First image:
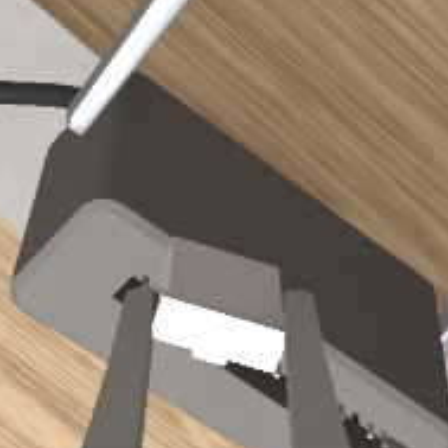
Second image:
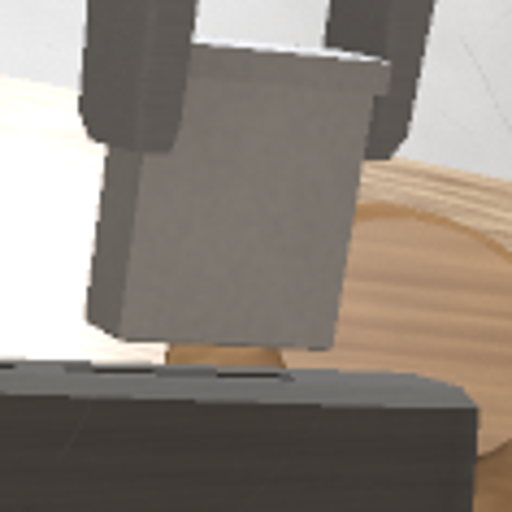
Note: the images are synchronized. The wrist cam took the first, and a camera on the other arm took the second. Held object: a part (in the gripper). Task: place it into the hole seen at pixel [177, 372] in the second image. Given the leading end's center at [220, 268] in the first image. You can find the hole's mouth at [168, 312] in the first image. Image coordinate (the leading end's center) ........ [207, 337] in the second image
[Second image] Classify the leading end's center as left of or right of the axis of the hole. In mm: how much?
2 mm right
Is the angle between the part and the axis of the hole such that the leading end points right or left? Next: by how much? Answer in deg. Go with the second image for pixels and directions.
6° left
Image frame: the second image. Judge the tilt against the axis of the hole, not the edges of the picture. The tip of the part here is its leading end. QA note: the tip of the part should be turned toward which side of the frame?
Right
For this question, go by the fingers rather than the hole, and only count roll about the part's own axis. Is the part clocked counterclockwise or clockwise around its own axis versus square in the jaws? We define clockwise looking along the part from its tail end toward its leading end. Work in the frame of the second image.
Clockwise
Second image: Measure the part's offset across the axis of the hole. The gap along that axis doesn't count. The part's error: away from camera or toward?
Toward the camera.
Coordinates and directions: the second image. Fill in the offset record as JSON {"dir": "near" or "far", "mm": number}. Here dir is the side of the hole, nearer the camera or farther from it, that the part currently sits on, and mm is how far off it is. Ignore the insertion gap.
{"dir": "near", "mm": 13}
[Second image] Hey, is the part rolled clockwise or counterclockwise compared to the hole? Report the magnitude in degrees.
21° counterclockwise
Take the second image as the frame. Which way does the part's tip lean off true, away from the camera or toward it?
Away
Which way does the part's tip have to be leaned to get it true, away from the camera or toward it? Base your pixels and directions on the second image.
Toward
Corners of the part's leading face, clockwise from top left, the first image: [174, 234], [279, 266], [265, 300], [161, 269]
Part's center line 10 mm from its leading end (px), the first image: [219, 303]
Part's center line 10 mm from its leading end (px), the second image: [231, 179]
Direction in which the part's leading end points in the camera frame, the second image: [-0.12, 0.95, 0.29]
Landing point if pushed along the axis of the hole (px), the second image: [205, 383]
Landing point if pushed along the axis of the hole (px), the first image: [221, 255]
